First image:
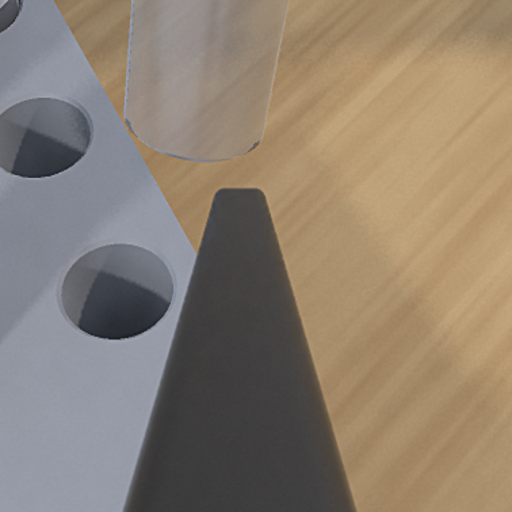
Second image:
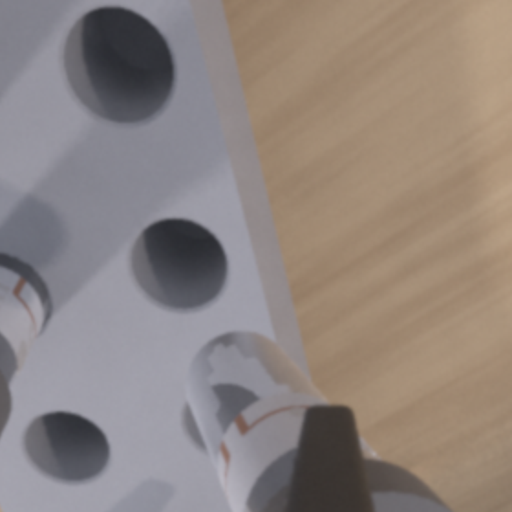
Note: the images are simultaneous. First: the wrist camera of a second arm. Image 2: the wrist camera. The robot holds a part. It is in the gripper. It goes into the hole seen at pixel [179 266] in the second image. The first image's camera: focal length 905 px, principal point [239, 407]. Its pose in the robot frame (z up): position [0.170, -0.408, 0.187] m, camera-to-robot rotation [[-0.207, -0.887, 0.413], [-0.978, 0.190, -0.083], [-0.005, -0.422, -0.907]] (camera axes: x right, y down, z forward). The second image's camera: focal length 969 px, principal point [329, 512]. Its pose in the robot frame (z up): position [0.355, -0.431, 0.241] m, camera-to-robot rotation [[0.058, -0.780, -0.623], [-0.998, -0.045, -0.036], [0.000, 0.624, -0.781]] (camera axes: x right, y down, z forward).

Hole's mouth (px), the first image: [116, 288]
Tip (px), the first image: [193, 127]
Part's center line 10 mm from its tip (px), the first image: [202, 61]
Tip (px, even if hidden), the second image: [239, 384]
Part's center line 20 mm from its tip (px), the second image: [258, 414]
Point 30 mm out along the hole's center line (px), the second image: [160, 332]
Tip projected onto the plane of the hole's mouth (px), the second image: [253, 283]
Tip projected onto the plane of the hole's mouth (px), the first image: [205, 286]
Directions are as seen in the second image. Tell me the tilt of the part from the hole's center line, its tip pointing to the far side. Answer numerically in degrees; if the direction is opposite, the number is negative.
+19
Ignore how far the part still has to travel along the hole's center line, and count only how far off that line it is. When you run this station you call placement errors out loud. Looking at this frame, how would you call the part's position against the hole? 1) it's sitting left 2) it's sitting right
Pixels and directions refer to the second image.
2
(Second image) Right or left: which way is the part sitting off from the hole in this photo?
right
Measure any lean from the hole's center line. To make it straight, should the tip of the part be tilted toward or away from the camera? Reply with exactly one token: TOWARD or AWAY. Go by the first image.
AWAY
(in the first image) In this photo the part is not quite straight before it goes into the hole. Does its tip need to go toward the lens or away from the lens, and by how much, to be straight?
Away from the lens, 17°
